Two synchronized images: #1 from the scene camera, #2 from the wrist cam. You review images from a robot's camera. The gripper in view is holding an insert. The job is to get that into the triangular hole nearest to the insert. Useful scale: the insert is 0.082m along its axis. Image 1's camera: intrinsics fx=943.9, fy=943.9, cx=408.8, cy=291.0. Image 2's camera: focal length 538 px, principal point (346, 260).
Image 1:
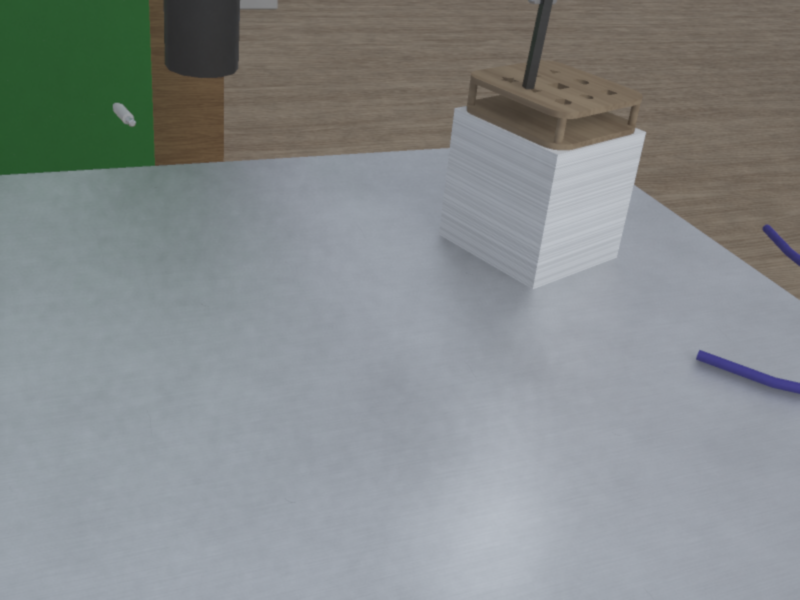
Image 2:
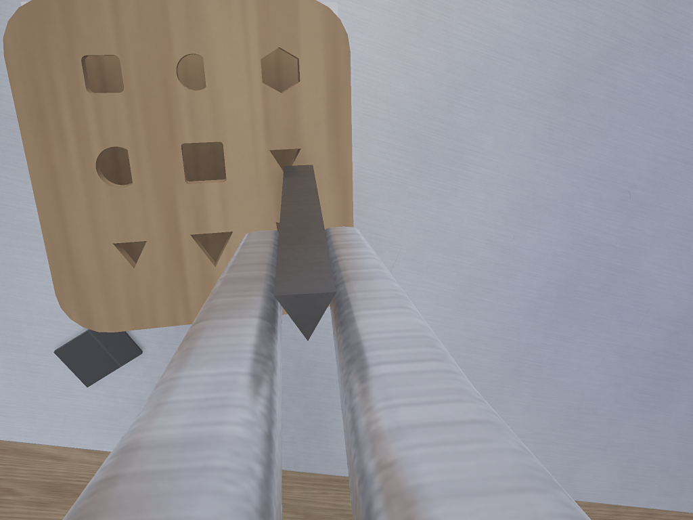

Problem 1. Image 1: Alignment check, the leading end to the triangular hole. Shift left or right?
Right

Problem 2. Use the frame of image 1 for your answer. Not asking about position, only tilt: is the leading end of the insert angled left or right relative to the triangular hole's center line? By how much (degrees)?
Left, 3 degrees

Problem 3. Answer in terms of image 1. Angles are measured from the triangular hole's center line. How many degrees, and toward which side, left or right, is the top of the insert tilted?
3 degrees, right

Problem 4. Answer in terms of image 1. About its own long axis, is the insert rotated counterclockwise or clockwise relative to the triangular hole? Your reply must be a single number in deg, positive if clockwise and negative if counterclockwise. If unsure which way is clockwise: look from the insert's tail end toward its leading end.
0

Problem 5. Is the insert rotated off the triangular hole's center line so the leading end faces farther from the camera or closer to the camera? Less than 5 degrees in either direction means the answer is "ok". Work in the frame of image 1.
Closer

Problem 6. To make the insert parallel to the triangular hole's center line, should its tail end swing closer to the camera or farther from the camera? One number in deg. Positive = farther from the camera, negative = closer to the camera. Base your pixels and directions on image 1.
-6

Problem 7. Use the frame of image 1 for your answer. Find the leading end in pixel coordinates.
(527, 88)

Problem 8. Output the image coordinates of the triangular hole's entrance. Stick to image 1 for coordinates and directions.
(535, 90)

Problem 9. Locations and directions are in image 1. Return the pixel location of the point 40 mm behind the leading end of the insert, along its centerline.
(541, 19)

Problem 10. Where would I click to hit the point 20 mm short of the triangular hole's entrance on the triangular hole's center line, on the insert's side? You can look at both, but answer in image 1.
(541, 56)

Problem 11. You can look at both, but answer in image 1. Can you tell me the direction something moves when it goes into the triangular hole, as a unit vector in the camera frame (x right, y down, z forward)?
[-0.10, 0.87, 0.49]

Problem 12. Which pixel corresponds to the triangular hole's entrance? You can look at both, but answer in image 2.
(285, 158)

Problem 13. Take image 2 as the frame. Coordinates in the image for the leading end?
(298, 173)

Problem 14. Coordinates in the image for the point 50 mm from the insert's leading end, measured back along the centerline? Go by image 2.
(302, 231)

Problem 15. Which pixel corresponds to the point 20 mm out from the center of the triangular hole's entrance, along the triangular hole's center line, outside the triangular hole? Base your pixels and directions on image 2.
(294, 171)

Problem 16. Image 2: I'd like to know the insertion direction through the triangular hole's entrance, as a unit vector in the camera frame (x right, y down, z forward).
[-0.20, -0.32, 0.93]

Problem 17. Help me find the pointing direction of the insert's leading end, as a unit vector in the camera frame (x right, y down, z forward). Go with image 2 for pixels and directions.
[-0.09, -0.36, 0.93]

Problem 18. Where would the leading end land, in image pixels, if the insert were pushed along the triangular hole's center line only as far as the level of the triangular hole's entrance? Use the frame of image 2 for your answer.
(298, 173)

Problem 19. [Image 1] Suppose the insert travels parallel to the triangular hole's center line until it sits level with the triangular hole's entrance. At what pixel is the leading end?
(527, 89)

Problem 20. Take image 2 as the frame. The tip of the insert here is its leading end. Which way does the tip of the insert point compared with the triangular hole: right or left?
Right
